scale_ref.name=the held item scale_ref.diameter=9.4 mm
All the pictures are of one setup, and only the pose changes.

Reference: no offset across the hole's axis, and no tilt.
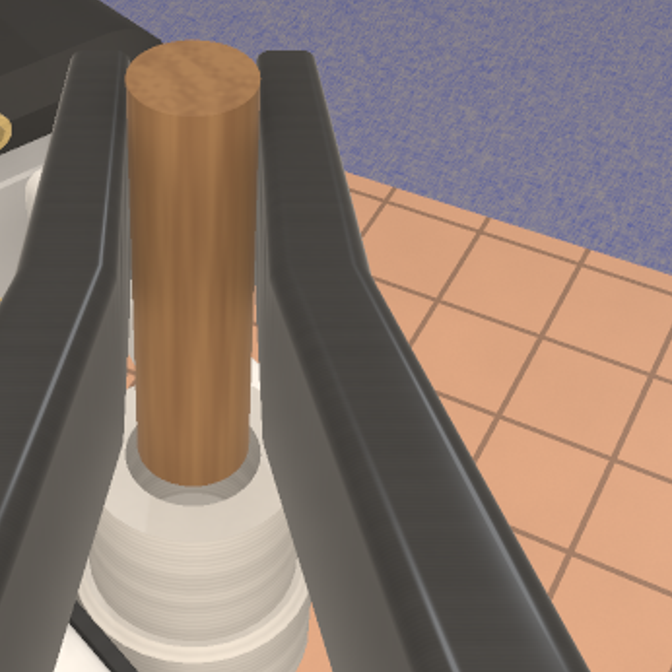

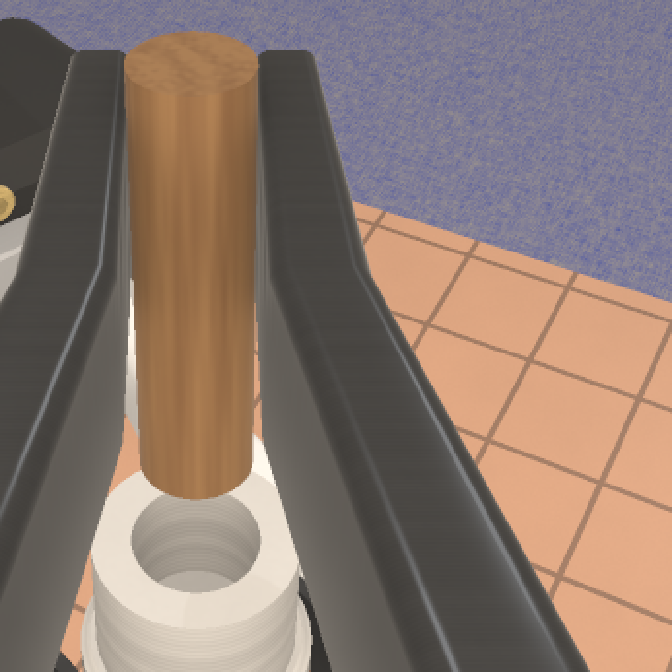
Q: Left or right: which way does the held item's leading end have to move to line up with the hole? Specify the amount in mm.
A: 0 mm
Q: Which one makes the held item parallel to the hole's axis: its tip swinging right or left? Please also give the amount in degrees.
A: 1 degree left
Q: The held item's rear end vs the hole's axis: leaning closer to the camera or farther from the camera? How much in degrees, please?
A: 5 degrees farther

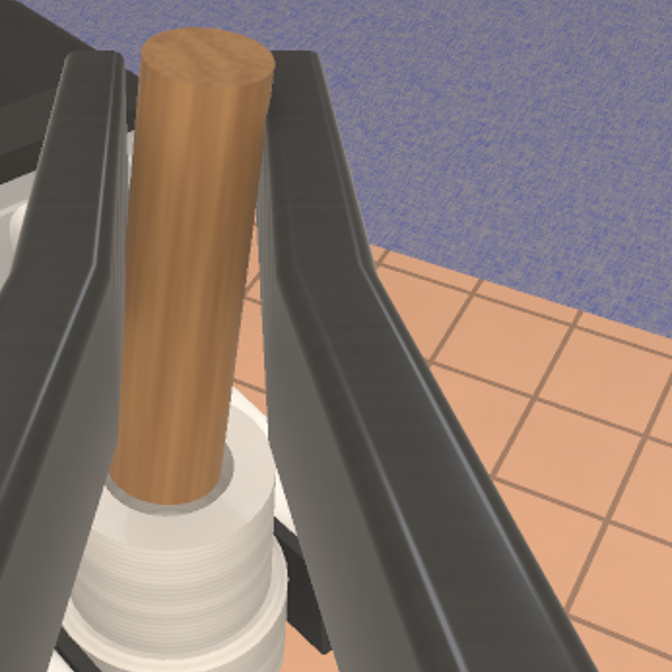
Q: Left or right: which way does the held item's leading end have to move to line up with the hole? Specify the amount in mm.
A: 0 mm
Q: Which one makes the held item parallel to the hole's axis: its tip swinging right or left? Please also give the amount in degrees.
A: 5 degrees right
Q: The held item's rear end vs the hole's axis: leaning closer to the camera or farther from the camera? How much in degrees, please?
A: 5 degrees farther

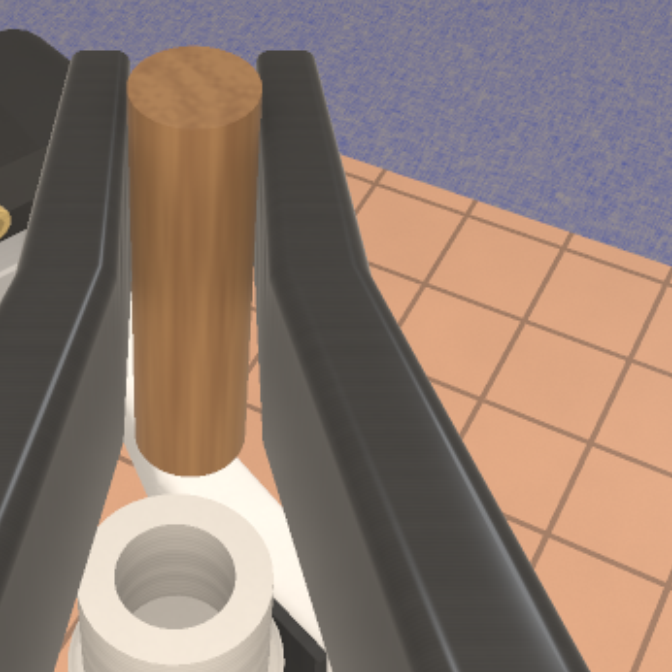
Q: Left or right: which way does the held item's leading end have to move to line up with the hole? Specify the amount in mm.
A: 1 mm left
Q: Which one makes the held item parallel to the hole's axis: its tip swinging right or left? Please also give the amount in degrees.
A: 1 degree right
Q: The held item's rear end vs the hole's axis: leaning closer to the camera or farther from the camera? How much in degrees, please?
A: 0 degrees

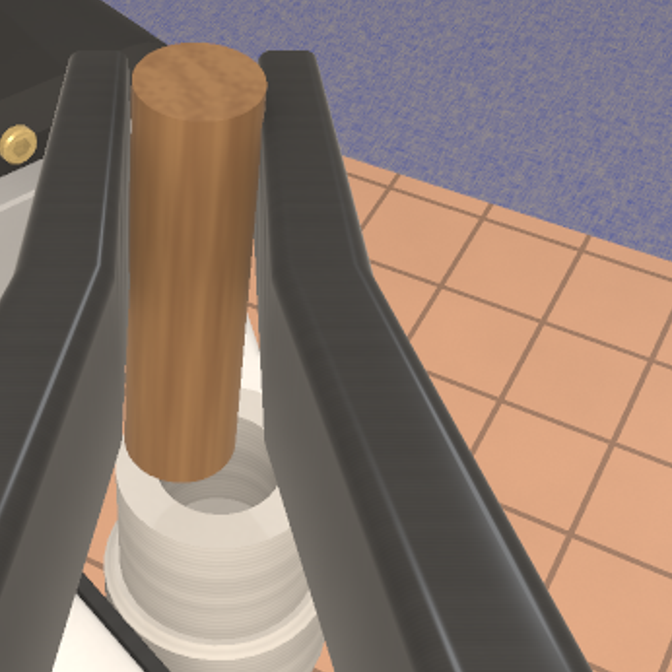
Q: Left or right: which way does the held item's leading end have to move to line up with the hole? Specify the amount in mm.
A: 3 mm right
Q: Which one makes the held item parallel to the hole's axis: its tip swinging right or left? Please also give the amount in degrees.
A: 2 degrees right
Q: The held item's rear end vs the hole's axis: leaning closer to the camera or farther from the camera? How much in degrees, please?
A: 0 degrees

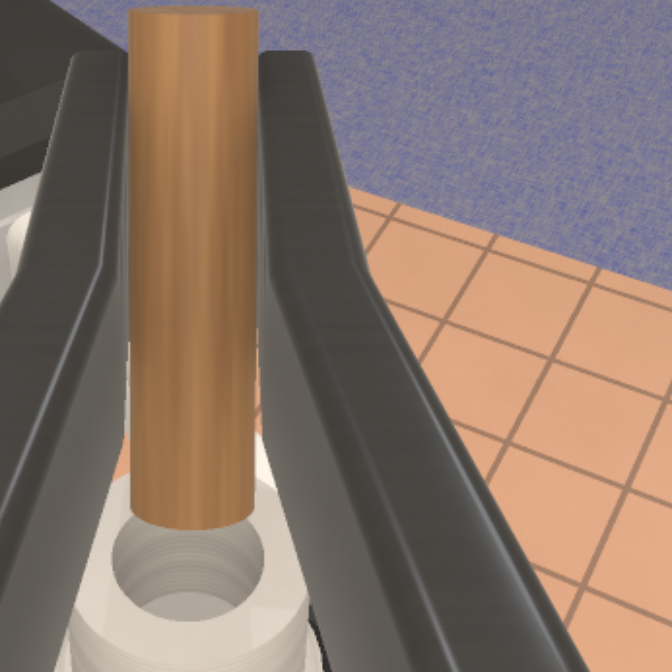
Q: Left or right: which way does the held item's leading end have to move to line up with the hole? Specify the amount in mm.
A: 0 mm
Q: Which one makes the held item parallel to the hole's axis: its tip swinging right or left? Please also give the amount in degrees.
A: 0 degrees
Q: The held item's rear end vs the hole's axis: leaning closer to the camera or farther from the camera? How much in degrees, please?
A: 28 degrees farther

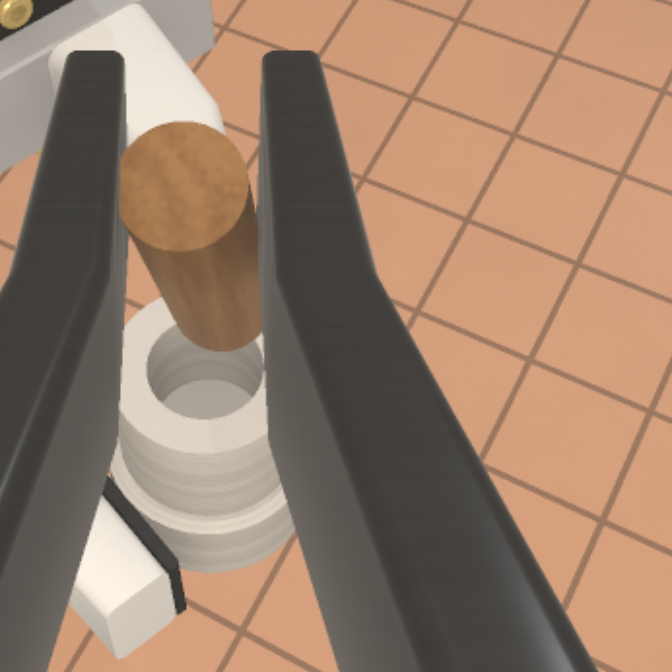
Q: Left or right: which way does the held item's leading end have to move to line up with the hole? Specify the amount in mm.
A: 2 mm left
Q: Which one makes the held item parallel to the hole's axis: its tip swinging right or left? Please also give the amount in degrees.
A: 4 degrees left
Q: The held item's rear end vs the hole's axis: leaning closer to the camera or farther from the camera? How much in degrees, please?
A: 21 degrees closer

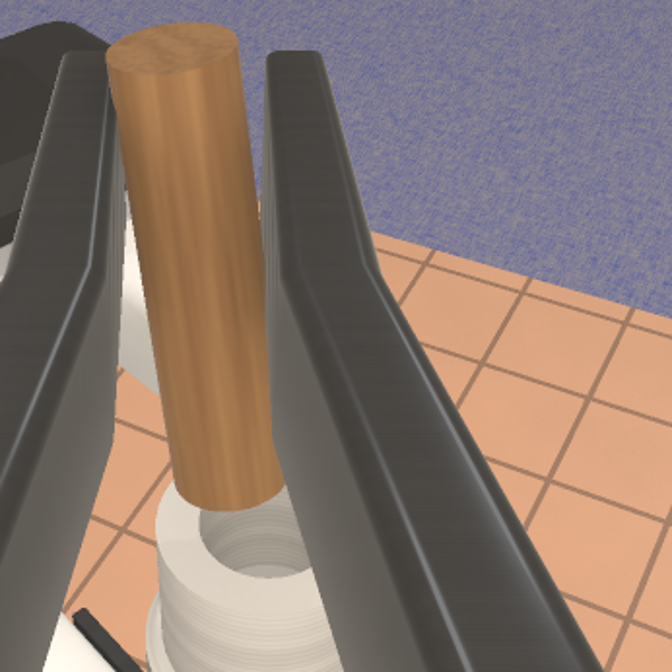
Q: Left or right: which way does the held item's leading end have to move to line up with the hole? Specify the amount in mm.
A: 3 mm right
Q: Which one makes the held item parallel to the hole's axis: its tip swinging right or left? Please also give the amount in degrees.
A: 6 degrees left
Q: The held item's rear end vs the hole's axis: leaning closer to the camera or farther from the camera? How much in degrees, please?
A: 9 degrees farther
